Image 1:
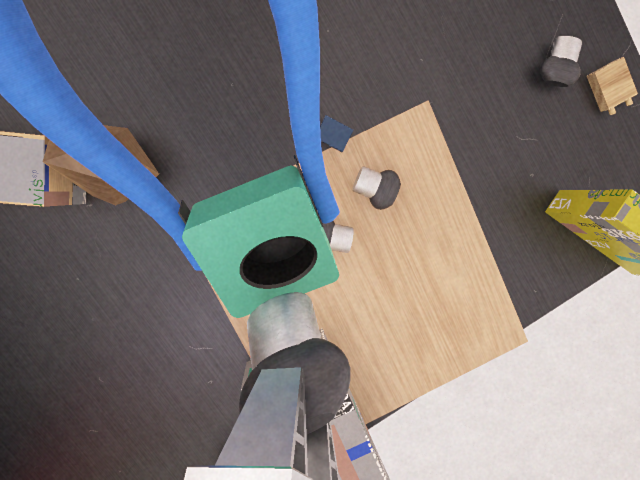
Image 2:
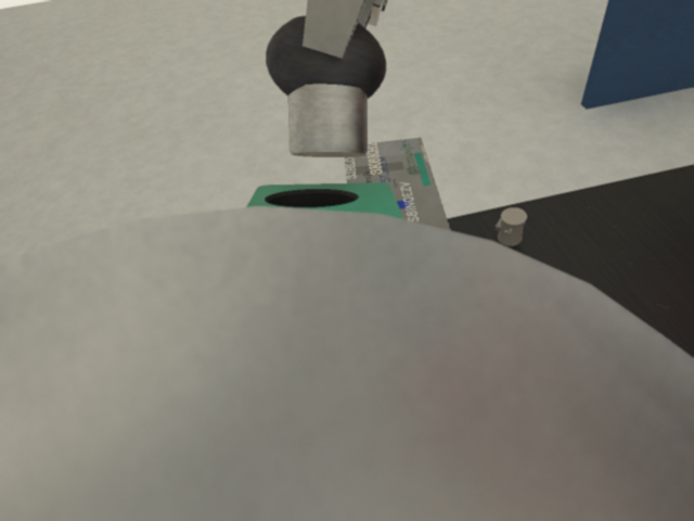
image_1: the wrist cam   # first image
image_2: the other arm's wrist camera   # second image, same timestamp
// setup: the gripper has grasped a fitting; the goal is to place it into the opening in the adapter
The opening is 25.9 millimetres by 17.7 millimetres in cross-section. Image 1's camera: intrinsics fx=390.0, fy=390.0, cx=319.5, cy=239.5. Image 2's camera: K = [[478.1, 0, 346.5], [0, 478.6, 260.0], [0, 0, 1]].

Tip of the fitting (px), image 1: (278, 311)
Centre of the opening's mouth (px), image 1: (278, 263)
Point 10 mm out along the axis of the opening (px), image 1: (280, 279)
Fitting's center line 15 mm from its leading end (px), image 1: (286, 350)
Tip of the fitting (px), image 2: (329, 154)
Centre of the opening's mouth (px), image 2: (311, 197)
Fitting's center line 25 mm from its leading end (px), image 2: (327, 70)
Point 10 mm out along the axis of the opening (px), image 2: (310, 163)
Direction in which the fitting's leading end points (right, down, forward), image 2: [0.01, 0.99, 0.11]
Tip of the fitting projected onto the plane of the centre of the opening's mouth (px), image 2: (330, 187)
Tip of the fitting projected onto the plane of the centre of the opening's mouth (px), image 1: (277, 293)
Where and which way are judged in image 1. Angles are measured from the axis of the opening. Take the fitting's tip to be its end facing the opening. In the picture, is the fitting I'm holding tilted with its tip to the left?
Yes
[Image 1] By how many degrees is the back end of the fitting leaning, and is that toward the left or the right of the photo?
5°, toward the right.
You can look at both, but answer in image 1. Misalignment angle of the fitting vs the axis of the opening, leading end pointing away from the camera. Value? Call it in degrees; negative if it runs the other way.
-17
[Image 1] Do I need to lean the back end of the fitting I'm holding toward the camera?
Yes.
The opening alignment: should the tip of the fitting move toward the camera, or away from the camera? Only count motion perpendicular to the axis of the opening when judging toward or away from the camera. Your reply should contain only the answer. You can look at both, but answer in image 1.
Toward
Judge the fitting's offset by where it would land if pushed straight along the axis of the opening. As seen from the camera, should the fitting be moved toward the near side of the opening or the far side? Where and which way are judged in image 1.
near
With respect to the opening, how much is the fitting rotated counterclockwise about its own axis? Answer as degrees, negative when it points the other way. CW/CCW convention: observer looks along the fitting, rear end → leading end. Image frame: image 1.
+16
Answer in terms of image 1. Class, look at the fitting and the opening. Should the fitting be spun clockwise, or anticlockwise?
clockwise
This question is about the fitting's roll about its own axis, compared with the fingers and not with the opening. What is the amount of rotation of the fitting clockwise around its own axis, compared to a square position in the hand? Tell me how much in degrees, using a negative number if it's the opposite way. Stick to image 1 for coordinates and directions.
-16
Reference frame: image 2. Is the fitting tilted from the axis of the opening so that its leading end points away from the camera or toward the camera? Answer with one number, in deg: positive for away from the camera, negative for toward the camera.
-17
